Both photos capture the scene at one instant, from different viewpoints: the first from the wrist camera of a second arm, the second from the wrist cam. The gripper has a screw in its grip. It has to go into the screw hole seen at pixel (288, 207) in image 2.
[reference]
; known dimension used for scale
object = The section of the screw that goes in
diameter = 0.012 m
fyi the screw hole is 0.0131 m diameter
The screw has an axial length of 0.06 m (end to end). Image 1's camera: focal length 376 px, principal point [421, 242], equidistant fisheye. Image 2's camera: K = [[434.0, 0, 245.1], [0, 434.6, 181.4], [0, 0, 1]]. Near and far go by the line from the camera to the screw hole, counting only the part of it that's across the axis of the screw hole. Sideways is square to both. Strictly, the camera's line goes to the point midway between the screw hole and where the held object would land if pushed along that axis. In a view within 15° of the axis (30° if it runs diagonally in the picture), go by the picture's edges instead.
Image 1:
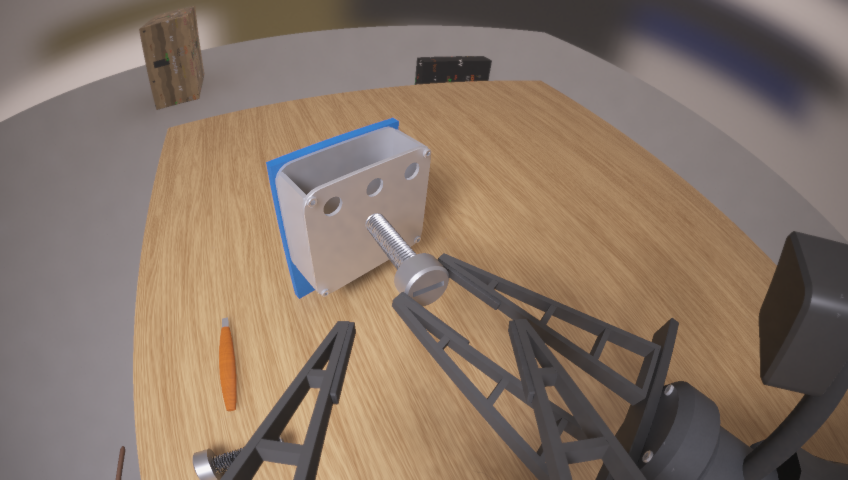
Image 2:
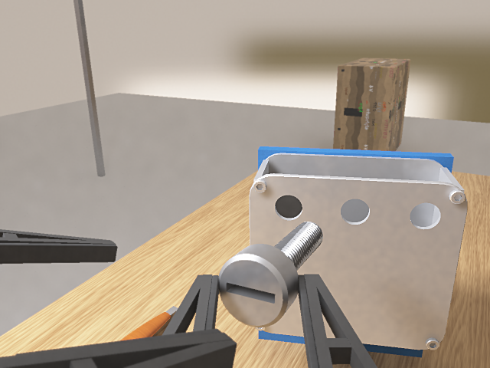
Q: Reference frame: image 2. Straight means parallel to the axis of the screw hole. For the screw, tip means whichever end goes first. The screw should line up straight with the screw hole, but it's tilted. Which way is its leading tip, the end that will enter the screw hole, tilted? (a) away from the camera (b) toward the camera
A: a

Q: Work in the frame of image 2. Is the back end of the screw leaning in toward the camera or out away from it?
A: toward

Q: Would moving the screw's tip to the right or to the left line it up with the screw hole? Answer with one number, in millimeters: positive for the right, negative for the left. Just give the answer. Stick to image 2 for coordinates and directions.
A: -11.1

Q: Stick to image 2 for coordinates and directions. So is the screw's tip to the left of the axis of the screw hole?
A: No
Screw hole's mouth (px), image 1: [333, 206]
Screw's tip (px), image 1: [374, 222]
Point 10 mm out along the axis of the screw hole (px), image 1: [342, 215]
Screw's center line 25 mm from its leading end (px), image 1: [394, 246]
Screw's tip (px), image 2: [309, 234]
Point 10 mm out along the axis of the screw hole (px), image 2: [286, 216]
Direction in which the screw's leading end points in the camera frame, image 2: [0.42, -0.17, 0.89]
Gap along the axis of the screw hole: 25.4 mm
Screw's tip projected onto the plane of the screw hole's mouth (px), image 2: [312, 210]
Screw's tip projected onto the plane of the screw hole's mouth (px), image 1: [348, 199]
